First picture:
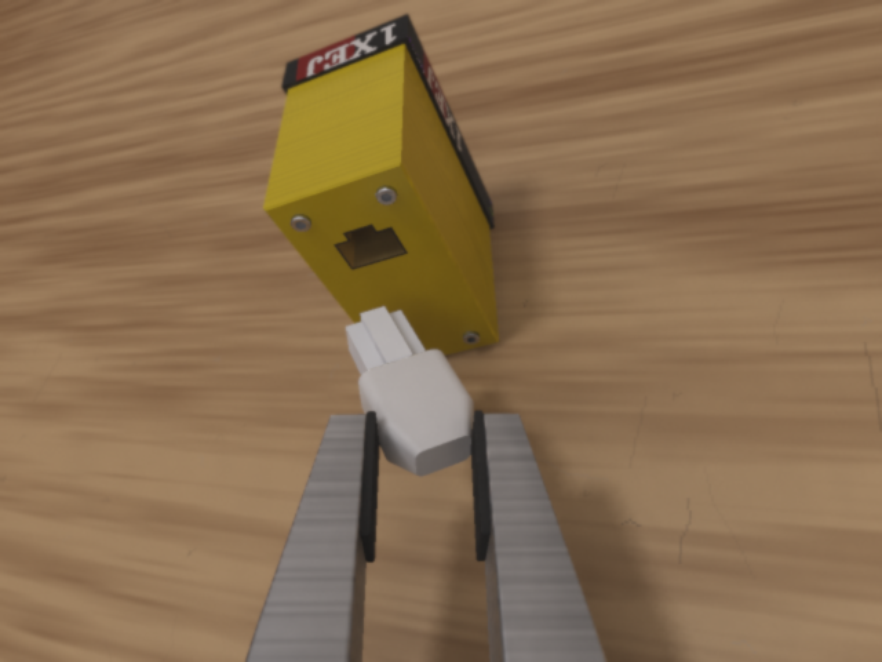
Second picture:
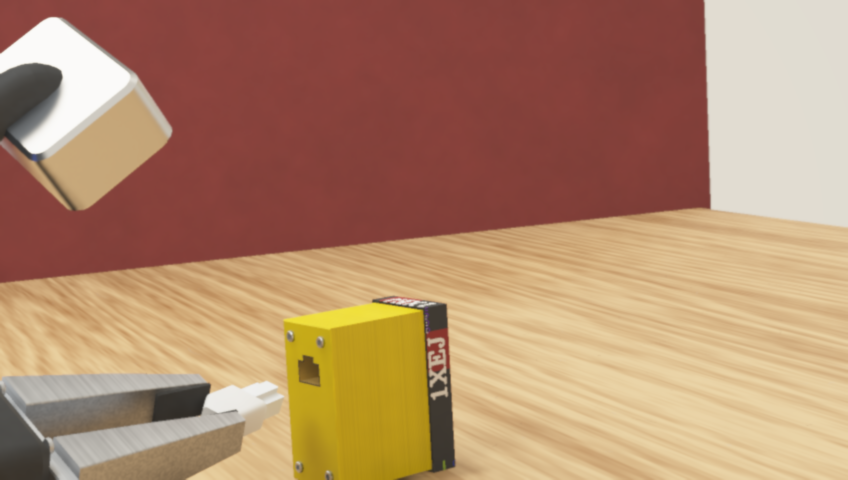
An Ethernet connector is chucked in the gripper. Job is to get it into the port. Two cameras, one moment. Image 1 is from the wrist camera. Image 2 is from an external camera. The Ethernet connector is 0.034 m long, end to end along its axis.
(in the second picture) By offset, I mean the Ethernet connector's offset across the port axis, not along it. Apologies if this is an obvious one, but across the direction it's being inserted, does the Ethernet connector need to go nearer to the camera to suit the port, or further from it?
nearer
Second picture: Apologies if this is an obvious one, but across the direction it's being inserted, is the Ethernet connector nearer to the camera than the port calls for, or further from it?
further
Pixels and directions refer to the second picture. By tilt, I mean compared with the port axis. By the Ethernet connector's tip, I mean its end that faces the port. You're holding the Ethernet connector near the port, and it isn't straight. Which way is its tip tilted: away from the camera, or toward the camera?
away
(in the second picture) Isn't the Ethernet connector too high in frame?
No
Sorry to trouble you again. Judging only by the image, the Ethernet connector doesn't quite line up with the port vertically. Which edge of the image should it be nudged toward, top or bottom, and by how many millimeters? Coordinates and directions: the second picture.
Top, 5 mm
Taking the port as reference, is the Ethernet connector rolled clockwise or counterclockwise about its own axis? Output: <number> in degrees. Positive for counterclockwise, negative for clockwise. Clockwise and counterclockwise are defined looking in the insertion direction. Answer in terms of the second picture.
-22
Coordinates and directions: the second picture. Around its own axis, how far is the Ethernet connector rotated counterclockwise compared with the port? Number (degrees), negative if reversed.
-22
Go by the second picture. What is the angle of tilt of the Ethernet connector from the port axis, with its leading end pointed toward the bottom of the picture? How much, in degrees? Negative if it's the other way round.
-6
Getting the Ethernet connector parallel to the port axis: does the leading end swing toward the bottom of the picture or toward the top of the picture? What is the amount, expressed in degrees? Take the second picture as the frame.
Down, 6°
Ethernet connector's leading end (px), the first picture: (374,329)
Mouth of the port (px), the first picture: (371,249)
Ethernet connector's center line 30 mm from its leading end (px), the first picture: (433,437)
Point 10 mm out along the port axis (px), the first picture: (368,284)
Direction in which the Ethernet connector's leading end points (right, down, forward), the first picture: [-0.40, -0.61, 0.69]
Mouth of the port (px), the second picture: (309,373)
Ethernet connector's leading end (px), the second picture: (268,397)
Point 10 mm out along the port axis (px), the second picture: (285,378)
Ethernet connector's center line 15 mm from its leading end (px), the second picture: (245,407)
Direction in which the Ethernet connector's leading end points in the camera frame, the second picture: [0.44, -0.13, 0.89]
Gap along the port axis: 17 mm
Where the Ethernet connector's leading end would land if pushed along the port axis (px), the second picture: (308,389)
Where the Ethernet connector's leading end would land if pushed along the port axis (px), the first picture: (377,268)
